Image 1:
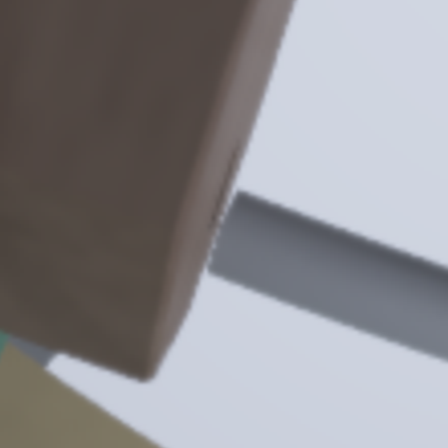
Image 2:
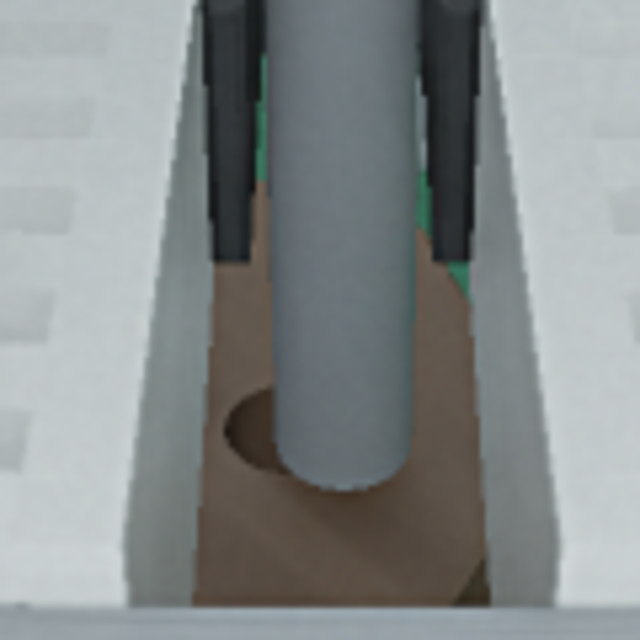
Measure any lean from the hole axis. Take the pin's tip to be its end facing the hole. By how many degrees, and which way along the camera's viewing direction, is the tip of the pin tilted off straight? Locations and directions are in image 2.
4° away from the camera

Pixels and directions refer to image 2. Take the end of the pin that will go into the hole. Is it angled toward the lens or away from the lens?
Away from the lens

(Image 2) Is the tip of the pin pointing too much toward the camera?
No

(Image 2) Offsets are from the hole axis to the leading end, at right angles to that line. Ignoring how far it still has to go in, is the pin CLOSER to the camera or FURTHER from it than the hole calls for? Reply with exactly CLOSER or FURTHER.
CLOSER

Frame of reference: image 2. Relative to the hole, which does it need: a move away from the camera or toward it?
away

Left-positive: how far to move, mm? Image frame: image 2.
3.4 mm

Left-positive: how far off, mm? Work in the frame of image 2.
-3.4 mm

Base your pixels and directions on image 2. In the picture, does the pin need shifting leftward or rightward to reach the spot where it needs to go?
It needs shifting leftward.
